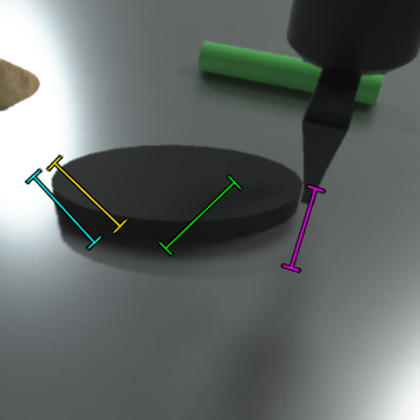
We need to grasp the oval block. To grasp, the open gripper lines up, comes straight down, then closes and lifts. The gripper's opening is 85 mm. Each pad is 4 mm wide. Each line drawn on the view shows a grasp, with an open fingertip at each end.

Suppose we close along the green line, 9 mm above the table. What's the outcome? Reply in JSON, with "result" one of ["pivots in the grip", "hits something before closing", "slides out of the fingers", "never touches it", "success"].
{"result": "hits something before closing"}
